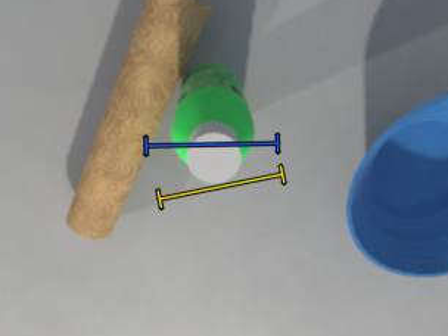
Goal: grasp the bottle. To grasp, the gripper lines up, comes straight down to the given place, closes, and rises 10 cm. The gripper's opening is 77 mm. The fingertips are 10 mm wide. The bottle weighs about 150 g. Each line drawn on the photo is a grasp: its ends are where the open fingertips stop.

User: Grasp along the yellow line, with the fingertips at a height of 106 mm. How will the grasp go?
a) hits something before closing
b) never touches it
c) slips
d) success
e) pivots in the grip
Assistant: b
